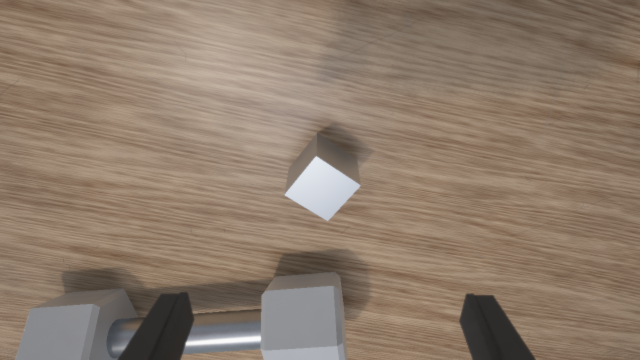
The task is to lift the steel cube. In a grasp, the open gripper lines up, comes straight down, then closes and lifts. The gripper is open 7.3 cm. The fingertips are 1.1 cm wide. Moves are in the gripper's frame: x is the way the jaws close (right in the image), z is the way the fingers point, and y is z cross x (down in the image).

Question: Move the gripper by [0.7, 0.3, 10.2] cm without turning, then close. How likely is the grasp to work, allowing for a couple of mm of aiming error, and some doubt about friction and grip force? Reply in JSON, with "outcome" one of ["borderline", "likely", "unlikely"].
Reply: {"outcome": "unlikely"}

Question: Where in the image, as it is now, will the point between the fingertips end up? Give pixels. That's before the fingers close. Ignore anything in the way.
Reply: [340, 146]
